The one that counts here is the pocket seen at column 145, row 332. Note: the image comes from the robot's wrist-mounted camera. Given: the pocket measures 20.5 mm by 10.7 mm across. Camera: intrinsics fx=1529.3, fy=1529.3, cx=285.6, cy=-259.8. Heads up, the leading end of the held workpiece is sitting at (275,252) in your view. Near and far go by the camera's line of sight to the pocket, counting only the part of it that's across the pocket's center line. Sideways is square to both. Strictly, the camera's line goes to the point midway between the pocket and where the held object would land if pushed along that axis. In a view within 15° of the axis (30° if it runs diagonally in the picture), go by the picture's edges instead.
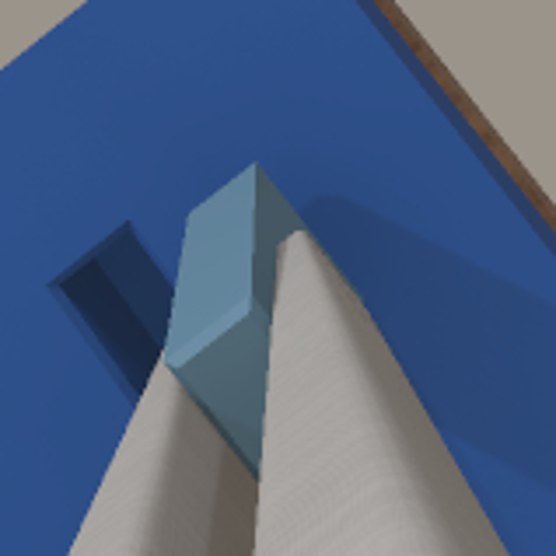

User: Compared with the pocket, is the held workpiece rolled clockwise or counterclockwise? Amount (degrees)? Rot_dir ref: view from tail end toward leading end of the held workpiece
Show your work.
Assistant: Across its leading end, its midline runs from (248,273) to (302,231)
Matched to the pocket, that would run from (248,273) to (301,231)
So it's rolled about 1° clockwise
=> Clockwise, 1 deg

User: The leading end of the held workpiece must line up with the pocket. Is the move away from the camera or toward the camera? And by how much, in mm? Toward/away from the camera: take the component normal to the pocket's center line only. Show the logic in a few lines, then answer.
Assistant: Leading end at (275,252), pocket at (145,332)
Gap along the axis ≈ 1.6 mm
Pushed straight in, it lands at (276,249)
Its miss has a component of 141.2 px toward the camera
Scale that way ≈ 8.73 px/mm
Offset = 141.2 / 8.73 = 16.2 mm
=> Away, 16.2 mm

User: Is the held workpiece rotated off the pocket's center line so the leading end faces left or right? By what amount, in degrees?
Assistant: Left, 9 deg

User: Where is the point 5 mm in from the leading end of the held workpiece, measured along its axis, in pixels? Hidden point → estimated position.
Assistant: (275,268)

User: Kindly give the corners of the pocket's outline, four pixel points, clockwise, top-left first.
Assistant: (56,287), (127,230), (236,377), (163,434)

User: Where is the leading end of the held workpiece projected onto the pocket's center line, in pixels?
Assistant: (142,336)

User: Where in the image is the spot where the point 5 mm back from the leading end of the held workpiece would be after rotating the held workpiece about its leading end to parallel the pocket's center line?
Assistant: (269,263)
